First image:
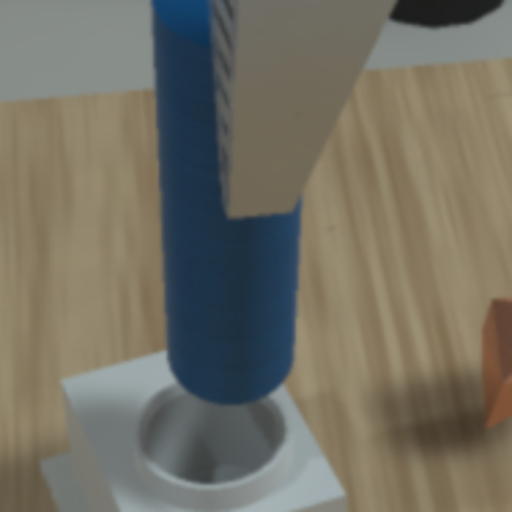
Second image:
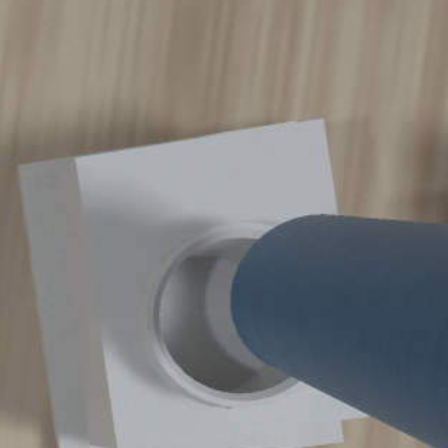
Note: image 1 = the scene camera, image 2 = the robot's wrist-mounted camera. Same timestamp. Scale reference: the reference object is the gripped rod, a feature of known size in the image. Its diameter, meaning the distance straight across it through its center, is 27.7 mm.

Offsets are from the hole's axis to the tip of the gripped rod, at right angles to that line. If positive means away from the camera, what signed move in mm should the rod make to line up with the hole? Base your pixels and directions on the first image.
-2.2 mm
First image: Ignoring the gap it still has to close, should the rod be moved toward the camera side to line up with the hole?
Yes
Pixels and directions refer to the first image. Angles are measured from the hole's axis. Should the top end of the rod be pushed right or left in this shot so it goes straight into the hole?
Left.
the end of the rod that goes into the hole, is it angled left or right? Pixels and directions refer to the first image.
left
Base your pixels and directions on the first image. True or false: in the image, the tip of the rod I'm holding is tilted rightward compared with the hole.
False
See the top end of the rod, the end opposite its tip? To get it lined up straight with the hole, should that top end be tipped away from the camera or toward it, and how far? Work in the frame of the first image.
Away from the camera, 12 degrees.
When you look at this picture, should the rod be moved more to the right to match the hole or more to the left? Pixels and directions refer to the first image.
left
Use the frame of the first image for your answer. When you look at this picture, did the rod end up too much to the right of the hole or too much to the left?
right
